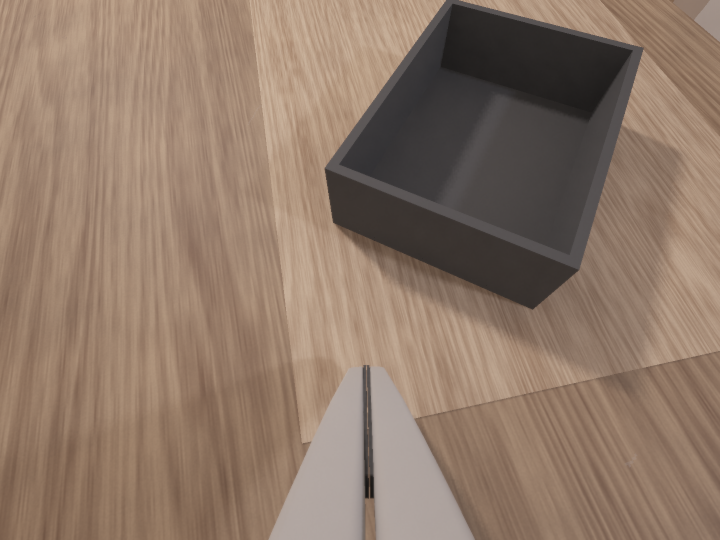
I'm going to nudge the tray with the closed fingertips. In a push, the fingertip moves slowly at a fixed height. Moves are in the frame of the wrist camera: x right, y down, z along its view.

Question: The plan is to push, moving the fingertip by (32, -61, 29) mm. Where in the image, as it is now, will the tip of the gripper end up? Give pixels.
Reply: (439, 212)

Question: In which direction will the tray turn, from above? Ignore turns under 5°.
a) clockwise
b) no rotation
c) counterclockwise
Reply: b
